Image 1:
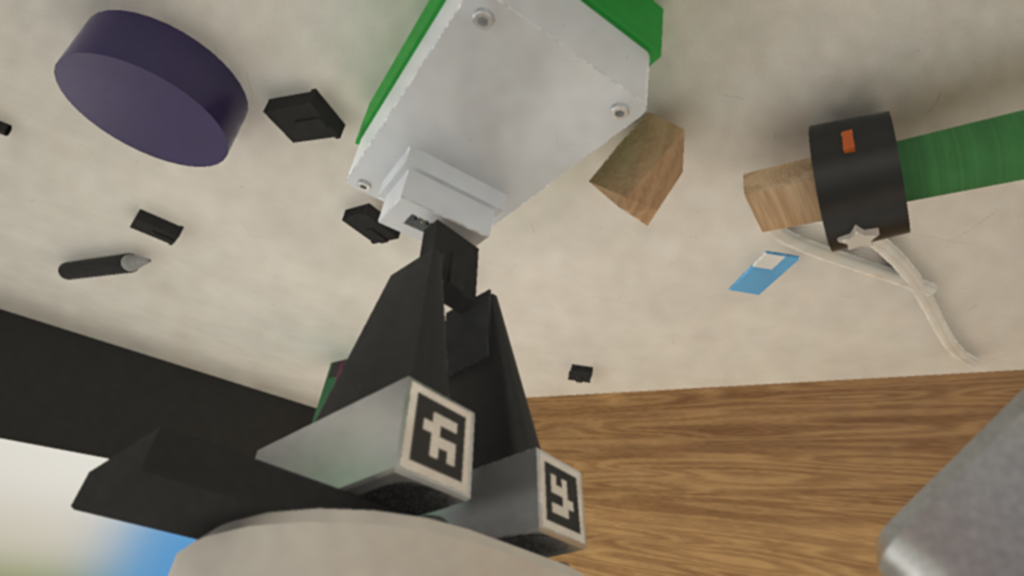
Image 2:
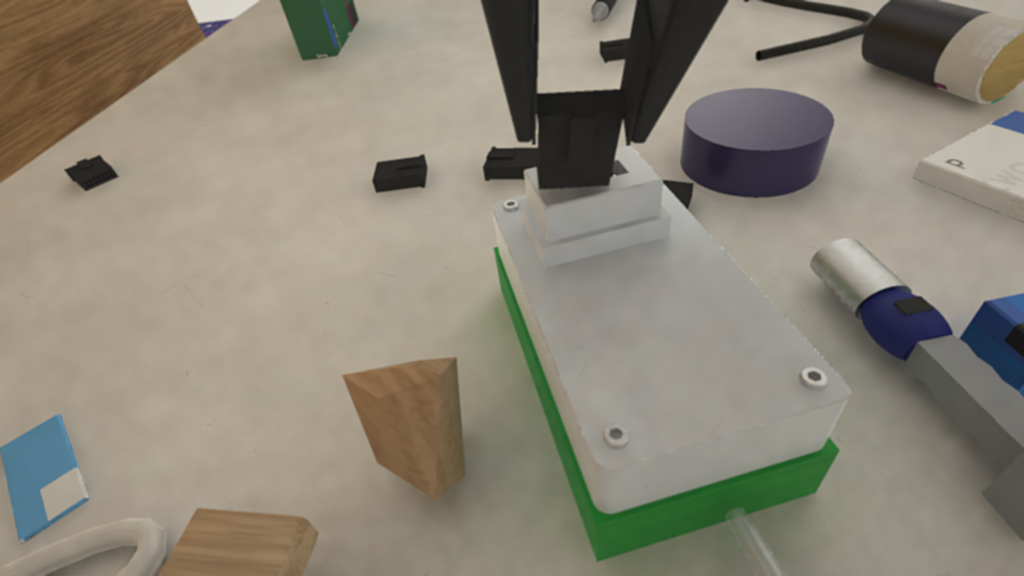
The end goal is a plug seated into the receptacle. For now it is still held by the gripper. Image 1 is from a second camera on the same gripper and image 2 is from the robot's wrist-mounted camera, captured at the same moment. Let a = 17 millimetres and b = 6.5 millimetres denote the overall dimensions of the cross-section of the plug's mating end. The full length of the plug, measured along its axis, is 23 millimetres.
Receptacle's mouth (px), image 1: (433, 230)
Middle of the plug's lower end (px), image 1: (451, 238)
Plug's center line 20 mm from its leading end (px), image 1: (446, 287)
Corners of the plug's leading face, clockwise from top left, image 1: (423, 229), (437, 218), (478, 247), (465, 257)
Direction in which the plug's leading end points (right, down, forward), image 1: [0.00, -0.75, 0.66]
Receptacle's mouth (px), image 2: (590, 174)
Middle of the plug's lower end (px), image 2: (572, 178)
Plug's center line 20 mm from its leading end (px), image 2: (579, 113)
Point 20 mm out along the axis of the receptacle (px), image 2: (588, 96)
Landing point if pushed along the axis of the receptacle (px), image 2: (572, 184)
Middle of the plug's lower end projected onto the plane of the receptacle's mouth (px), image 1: (453, 234)
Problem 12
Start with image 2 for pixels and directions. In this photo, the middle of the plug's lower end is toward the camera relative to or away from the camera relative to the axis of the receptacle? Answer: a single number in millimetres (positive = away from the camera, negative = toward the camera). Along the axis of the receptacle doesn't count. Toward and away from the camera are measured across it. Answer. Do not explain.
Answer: -4.4
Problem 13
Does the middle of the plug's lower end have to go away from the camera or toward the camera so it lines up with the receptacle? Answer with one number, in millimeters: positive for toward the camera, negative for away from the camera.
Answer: -4.4
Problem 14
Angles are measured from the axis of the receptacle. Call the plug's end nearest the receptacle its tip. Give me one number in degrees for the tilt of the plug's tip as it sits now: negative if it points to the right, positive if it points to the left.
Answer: +7°
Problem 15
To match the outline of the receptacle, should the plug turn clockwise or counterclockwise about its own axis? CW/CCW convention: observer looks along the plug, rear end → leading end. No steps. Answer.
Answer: Counterclockwise
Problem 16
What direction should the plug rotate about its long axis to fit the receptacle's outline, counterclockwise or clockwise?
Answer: Counterclockwise
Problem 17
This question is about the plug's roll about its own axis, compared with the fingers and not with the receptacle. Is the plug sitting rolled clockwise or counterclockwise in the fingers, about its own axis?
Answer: Counterclockwise
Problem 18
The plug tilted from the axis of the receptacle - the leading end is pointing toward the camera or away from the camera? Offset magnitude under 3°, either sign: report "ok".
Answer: Away
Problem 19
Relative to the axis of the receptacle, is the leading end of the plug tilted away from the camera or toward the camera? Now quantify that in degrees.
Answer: Away, 17°
